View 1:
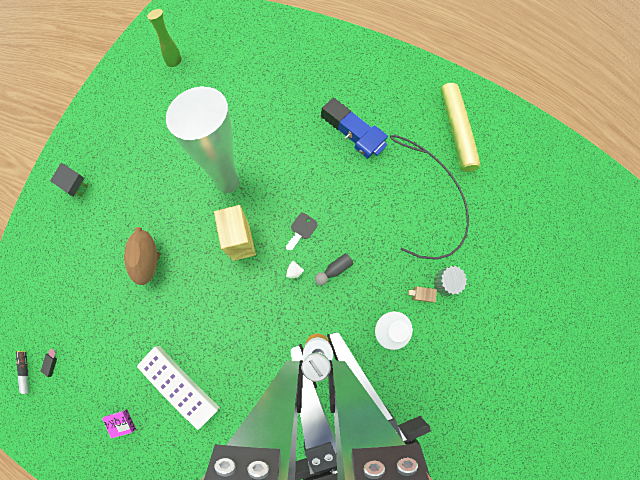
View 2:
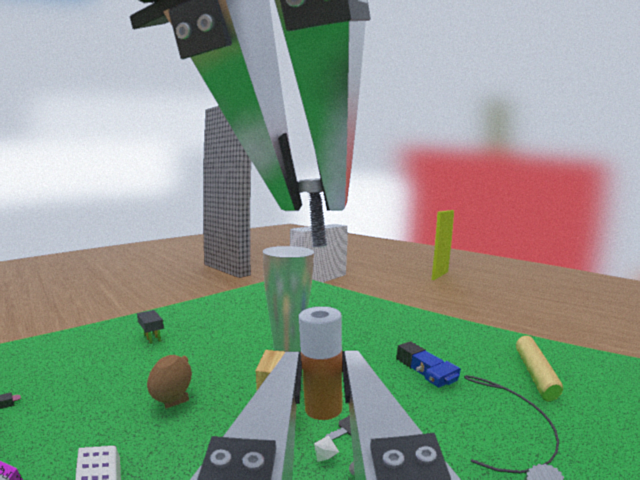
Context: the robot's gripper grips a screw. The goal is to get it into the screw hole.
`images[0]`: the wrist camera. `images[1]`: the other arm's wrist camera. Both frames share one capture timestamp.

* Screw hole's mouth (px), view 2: (319, 314)
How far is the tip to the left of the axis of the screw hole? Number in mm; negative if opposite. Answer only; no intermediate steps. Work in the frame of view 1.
-0.2
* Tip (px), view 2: (319, 246)
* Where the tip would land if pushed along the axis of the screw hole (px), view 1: (318, 350)
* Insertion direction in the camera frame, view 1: [-0.01, 0.19, 0.98]
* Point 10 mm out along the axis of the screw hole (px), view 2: (319, 289)
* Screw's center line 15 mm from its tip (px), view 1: (317, 363)
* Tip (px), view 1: (318, 358)
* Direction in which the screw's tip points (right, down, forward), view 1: [0.04, 0.18, 0.98]
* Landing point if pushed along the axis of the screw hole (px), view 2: (322, 312)
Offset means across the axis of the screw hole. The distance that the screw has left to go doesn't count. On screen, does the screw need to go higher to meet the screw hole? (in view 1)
No
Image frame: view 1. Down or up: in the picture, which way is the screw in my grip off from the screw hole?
up
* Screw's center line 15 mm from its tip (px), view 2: (316, 205)
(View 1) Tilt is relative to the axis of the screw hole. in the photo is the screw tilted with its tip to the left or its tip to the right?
right
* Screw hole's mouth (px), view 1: (317, 354)
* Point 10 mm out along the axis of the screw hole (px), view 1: (318, 357)
